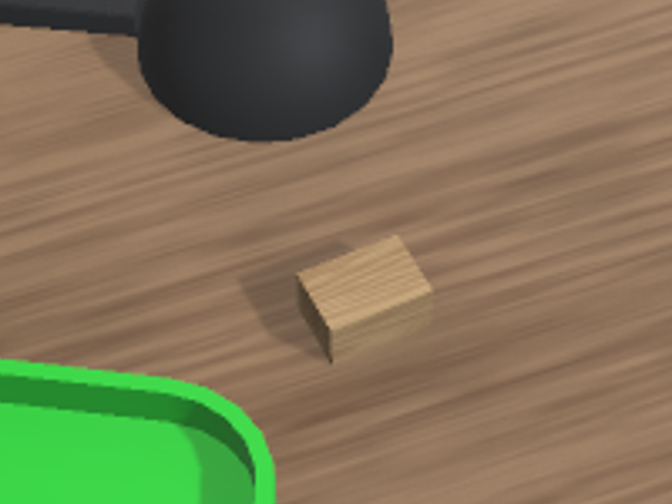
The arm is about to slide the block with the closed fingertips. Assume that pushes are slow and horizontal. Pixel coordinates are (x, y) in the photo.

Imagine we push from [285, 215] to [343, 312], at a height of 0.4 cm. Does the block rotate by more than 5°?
Yes.
